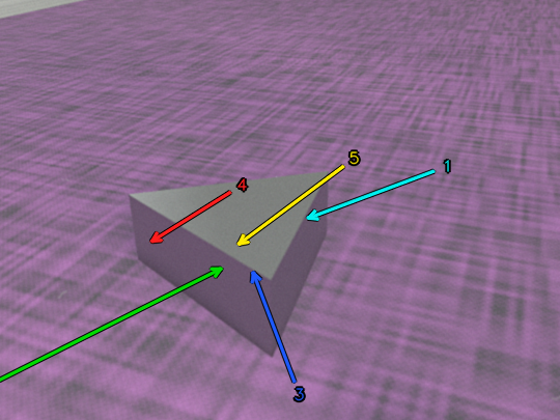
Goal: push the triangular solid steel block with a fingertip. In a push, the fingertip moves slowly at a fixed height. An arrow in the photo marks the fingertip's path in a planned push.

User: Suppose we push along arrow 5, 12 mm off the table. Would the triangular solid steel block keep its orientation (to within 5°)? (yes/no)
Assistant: no
